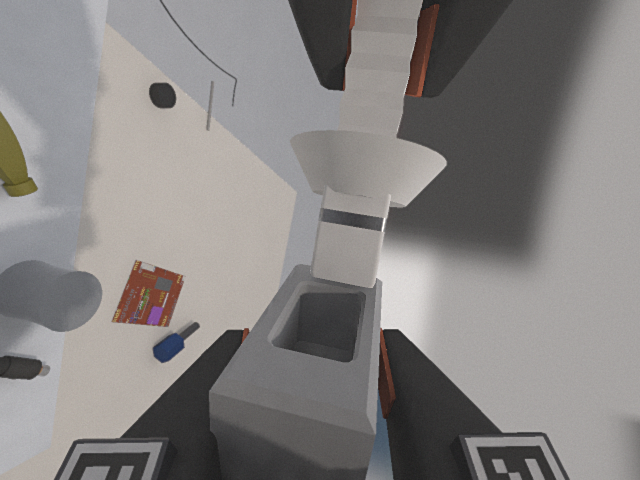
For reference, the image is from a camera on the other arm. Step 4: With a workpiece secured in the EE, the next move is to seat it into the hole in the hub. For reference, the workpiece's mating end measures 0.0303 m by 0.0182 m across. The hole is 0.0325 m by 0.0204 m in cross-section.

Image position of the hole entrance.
(323, 313)
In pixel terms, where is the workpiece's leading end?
(345, 274)
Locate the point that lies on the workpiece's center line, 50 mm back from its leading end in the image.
(373, 114)
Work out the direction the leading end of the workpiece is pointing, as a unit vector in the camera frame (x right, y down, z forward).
[-0.16, 0.98, 0.08]
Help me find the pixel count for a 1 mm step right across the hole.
3.6
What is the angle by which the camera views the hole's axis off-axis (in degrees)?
56°
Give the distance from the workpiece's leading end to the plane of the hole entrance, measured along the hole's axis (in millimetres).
5.9 mm
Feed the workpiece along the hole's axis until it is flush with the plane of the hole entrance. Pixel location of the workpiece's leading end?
(343, 290)
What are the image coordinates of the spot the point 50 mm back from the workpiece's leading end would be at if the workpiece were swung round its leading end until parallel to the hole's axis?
(370, 103)
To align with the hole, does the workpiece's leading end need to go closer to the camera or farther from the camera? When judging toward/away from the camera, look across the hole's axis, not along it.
closer
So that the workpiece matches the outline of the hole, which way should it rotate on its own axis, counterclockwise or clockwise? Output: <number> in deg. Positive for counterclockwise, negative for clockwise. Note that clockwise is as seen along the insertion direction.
0
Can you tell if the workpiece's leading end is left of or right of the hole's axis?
right
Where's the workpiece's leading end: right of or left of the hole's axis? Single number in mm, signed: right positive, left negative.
4.9
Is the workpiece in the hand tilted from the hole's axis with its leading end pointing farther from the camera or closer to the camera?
closer
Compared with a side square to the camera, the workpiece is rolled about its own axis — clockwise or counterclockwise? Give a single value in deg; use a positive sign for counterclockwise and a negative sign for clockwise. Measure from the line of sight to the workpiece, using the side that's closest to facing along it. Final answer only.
-3
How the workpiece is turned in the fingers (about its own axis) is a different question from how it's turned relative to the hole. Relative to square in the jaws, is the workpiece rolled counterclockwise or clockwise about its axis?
clockwise
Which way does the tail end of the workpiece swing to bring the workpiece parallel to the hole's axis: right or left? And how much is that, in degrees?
left, 2°
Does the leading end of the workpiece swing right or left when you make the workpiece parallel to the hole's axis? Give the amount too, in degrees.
right, 2°
